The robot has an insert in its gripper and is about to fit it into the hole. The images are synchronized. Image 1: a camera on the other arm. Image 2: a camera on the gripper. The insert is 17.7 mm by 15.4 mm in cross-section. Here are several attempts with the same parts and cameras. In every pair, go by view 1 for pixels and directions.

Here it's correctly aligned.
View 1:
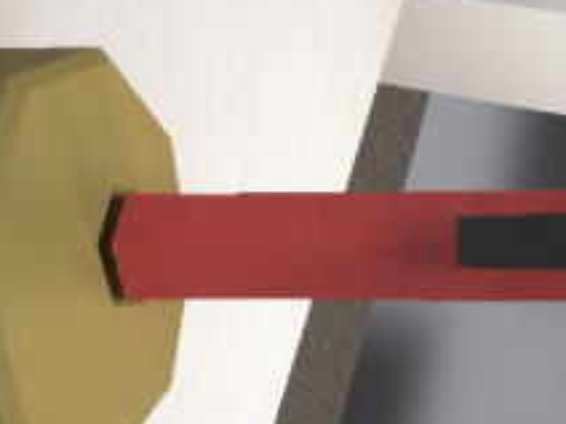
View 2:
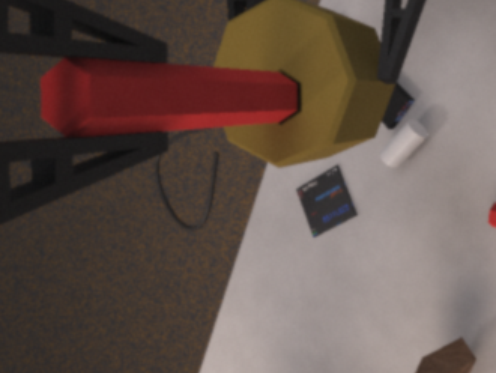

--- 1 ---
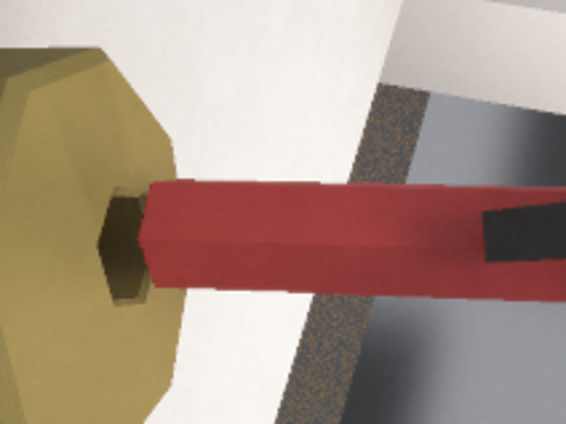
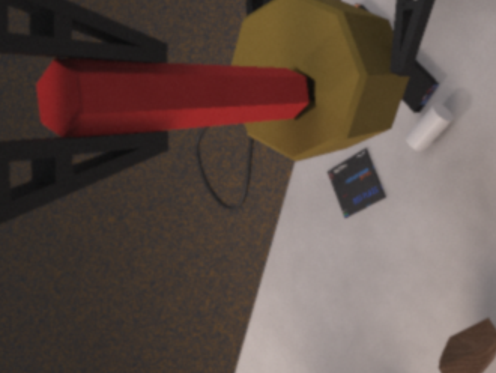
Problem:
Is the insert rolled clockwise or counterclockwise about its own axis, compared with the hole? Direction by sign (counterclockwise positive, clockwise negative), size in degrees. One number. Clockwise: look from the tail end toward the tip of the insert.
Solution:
8

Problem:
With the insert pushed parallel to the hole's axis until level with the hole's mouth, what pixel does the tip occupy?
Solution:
(130, 232)

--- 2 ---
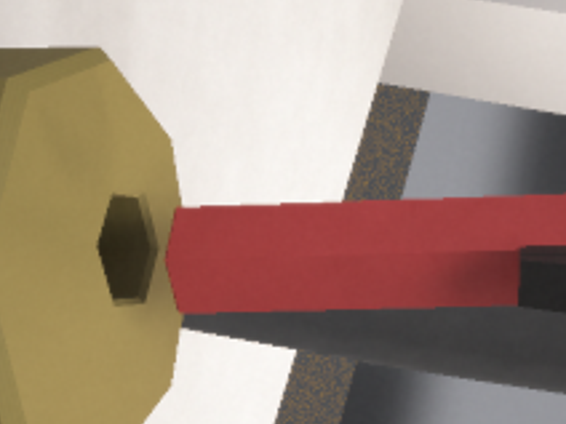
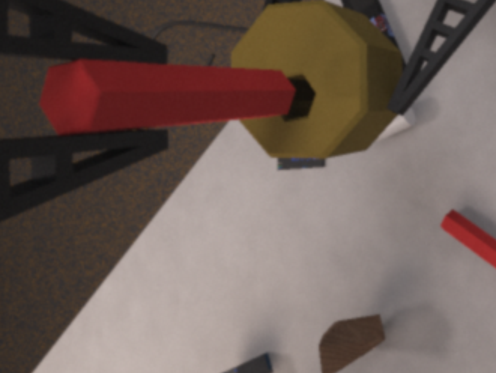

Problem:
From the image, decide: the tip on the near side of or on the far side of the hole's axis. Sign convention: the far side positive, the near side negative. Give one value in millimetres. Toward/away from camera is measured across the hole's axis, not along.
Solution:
-0.3

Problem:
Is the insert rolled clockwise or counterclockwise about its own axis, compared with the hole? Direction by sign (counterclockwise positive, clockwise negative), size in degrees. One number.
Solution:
0

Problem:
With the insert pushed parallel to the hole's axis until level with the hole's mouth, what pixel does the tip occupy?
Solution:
(129, 260)
